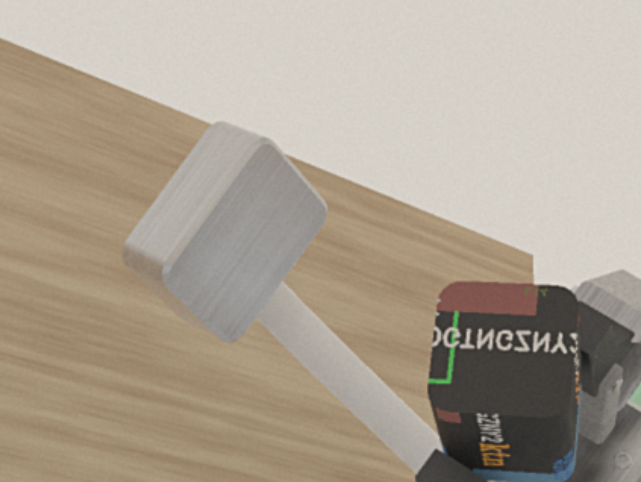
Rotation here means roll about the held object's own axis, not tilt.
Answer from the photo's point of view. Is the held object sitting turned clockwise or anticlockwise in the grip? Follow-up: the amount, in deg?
30 degrees anticlockwise

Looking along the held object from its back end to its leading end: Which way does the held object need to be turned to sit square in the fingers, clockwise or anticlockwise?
anticlockwise
